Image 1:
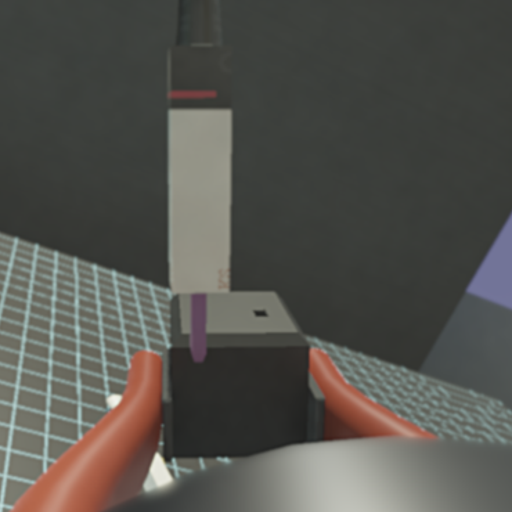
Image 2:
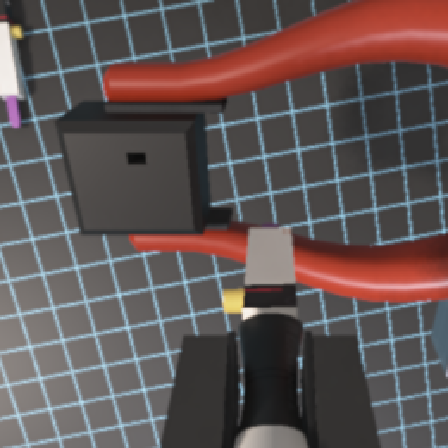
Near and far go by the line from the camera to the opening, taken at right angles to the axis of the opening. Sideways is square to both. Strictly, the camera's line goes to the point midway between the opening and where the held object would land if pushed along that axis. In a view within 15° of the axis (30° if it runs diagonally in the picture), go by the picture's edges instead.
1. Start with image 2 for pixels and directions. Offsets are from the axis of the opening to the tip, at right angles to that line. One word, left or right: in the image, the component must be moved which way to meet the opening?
left
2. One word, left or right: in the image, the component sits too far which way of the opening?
right
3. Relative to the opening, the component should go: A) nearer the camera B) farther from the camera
A
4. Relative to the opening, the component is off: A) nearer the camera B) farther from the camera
B
